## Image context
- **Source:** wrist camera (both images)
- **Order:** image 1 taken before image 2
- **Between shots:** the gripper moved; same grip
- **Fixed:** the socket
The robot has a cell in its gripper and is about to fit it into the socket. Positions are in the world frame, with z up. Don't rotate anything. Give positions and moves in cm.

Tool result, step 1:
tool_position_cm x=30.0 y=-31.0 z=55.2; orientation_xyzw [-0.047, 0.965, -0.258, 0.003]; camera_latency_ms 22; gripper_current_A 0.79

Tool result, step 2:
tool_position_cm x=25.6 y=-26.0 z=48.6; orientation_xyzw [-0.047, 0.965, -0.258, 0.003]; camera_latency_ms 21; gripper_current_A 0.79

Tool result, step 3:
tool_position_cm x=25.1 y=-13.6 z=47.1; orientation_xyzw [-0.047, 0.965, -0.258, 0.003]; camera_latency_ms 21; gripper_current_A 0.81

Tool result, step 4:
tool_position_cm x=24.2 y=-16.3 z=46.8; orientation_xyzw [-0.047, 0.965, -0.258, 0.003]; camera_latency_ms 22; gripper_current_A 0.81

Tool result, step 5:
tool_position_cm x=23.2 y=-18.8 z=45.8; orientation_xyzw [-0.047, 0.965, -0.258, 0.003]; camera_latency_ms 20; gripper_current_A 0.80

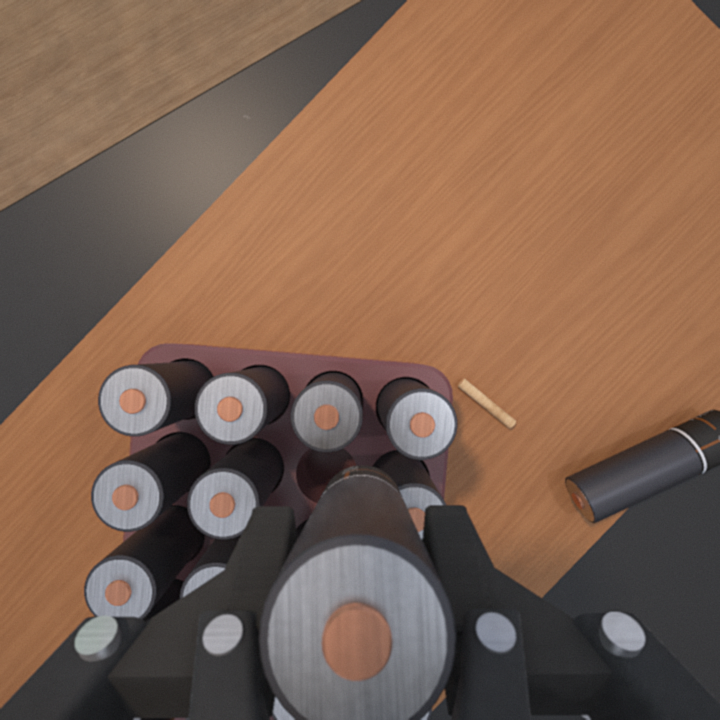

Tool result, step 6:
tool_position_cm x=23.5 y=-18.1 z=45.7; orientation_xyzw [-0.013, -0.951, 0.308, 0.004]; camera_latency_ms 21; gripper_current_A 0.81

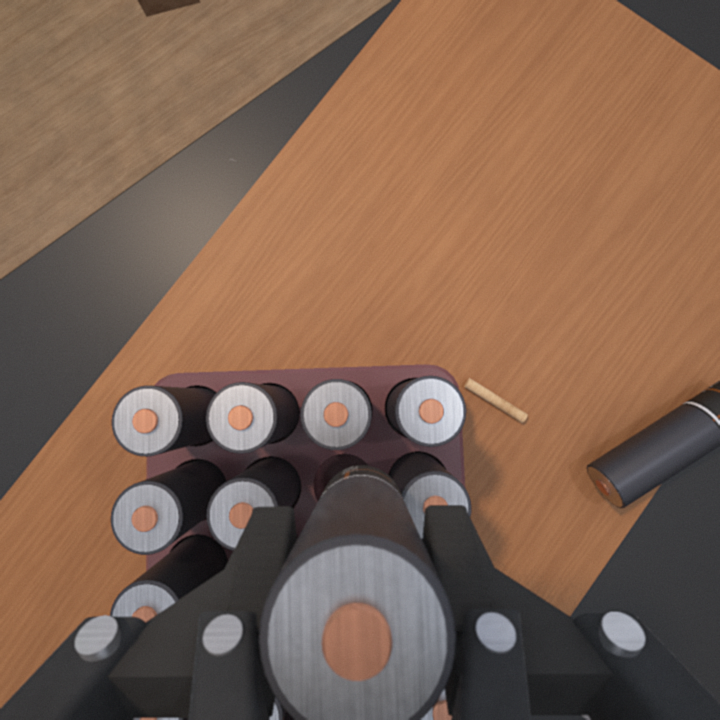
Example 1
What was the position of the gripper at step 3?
x=25.1 y=-13.6 z=47.1

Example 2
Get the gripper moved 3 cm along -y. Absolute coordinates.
x=23.5 y=-21.1 z=45.7
